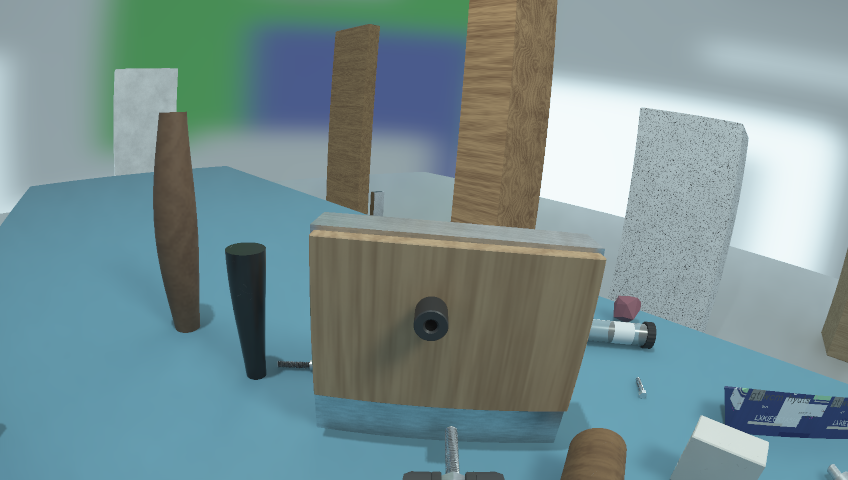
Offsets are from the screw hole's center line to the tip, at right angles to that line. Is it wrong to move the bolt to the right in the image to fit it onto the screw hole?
Yes

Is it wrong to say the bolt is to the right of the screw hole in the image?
No
